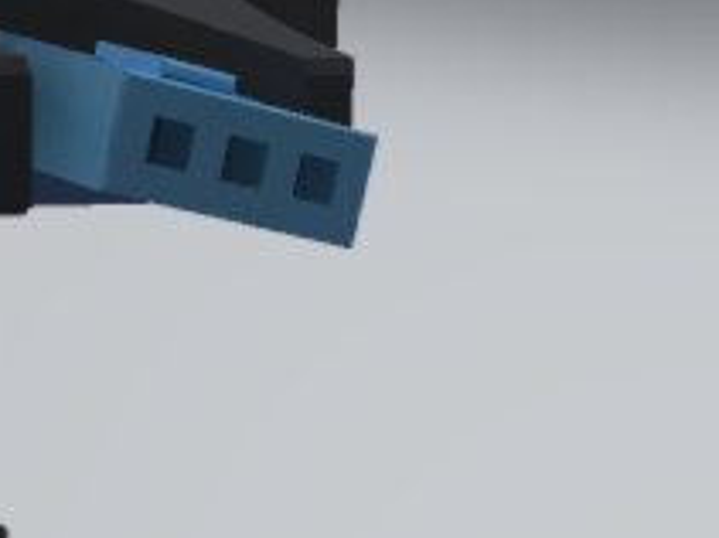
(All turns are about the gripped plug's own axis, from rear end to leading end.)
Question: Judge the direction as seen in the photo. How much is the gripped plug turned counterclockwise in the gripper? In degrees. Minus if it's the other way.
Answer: -13
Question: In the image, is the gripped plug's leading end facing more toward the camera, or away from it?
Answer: Toward
